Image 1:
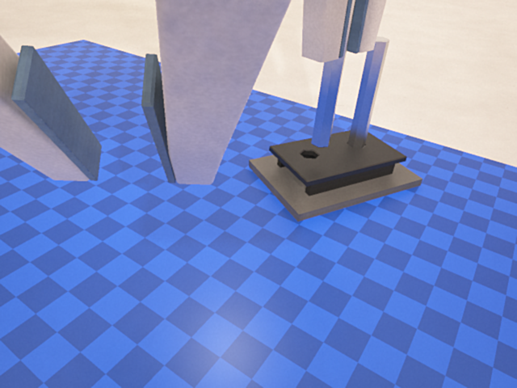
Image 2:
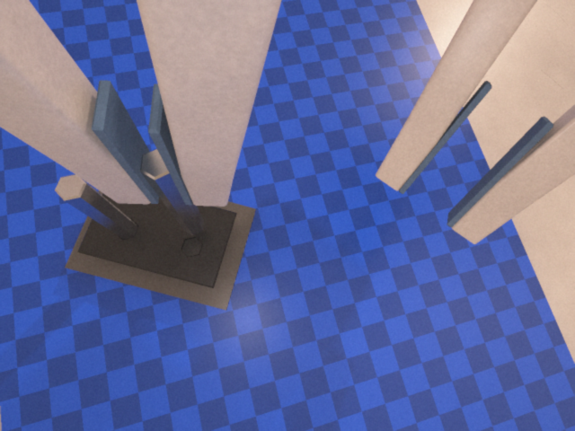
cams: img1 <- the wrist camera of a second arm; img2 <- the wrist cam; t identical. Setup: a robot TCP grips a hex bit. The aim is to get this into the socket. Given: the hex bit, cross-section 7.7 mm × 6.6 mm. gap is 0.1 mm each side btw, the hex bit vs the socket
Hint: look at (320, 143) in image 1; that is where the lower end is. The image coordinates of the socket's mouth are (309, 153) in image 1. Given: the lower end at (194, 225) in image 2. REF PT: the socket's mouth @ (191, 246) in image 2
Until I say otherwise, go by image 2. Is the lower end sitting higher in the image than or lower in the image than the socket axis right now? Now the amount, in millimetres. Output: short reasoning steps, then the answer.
Lower end at (194, 225), socket at (191, 246)
Gap along the axis ≈ 7.8 mm
Pushed straight in, it lands at (197, 230)
Its miss has a component of 15.6 px toward the top of the picture
Scale that way ≈ 2.59 px/mm
Offset = 15.6 / 2.59 = 6.0 mm
So: 6.0 mm higher
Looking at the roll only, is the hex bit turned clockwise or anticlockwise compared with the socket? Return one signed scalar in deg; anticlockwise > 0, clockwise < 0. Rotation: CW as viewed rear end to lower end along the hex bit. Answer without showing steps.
15
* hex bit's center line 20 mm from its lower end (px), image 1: (328, 95)
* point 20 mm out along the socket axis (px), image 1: (316, 108)
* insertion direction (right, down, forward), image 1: [-0.05, 0.81, 0.58]
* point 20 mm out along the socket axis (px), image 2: (182, 234)
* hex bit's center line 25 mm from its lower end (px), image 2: (181, 204)
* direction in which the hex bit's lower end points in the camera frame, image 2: [-0.10, 0.28, 0.95]
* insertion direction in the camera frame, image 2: [-0.11, 0.28, 0.95]
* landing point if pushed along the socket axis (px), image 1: (317, 161)
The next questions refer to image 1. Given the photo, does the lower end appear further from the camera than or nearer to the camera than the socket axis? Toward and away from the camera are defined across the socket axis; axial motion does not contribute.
nearer
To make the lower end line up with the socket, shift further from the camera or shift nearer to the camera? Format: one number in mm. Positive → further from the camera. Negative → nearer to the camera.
5.1
